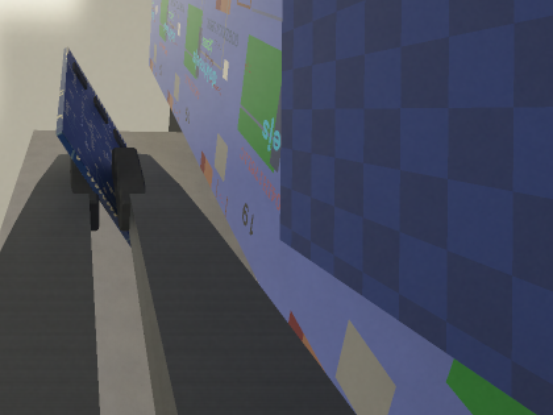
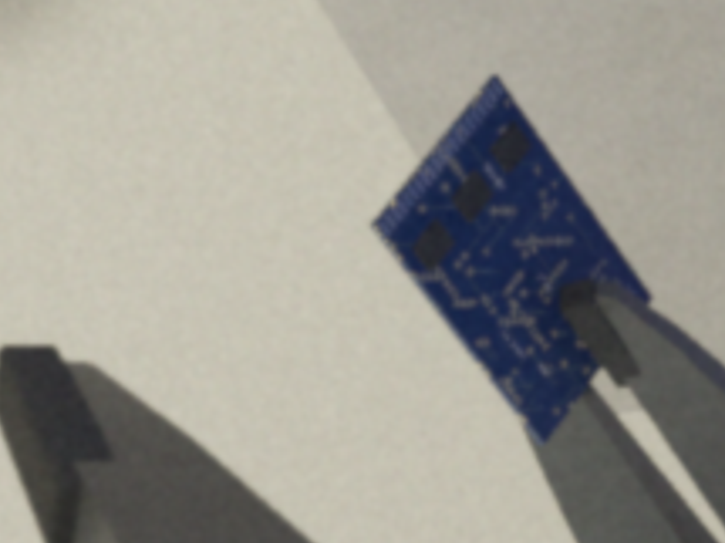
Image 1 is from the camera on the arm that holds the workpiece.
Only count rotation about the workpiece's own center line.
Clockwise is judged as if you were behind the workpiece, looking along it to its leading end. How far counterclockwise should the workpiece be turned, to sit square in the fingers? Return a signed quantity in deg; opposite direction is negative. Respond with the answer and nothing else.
-30
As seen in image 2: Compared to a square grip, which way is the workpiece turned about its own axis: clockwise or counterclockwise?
clockwise
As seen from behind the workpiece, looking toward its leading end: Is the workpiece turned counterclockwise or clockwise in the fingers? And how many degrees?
30° counterclockwise
